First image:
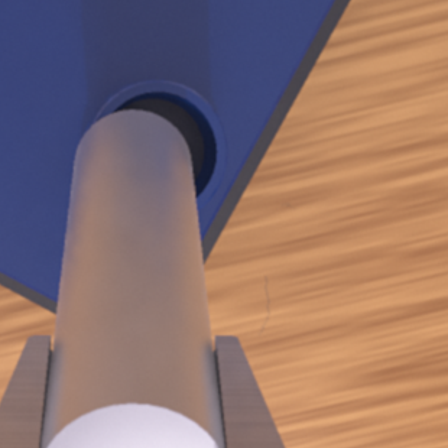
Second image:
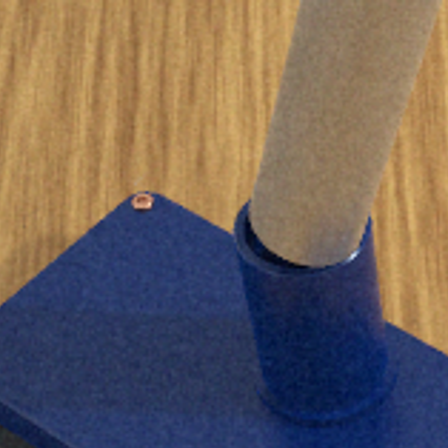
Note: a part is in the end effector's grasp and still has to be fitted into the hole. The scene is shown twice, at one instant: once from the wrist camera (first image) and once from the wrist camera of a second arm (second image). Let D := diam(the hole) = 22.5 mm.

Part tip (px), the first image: (132, 167)
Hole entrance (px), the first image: (157, 153)
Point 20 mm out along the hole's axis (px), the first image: (160, 153)
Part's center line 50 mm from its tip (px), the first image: (132, 283)
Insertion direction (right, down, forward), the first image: [-0.01, -0.20, 0.98]
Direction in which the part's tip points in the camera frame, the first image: [0.00, -0.50, 0.86]
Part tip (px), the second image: (306, 220)
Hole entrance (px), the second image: (302, 224)
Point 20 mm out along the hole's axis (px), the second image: (288, 141)
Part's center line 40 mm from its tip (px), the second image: (354, 56)
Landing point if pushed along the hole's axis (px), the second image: (309, 243)
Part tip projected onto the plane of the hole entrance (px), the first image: (132, 166)
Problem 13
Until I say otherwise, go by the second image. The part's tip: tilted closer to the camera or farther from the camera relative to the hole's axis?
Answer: Farther
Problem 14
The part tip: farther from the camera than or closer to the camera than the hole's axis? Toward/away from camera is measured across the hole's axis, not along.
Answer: Closer
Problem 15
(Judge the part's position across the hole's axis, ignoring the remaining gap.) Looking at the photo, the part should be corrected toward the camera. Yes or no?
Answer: No
